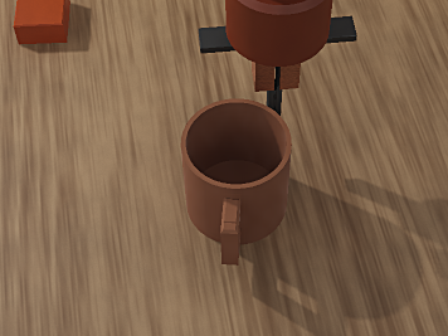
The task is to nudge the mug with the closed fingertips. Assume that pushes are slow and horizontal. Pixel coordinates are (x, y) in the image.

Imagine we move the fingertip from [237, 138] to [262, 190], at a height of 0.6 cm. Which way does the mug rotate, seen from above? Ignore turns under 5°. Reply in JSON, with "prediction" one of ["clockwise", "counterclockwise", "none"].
{"prediction": "clockwise"}
